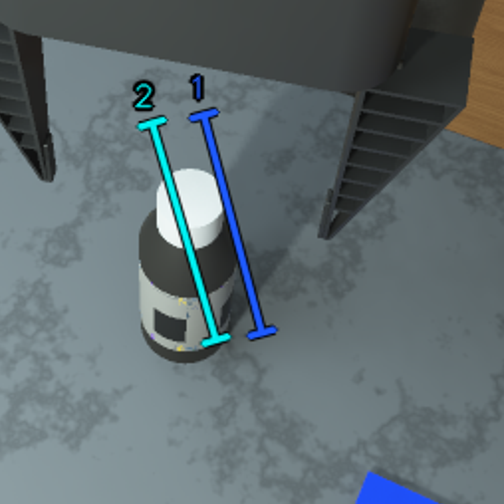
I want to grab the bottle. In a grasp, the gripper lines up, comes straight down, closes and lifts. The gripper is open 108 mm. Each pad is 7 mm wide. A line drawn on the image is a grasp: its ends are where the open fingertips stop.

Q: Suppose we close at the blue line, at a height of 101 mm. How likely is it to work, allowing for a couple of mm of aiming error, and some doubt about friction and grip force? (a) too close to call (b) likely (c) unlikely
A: c
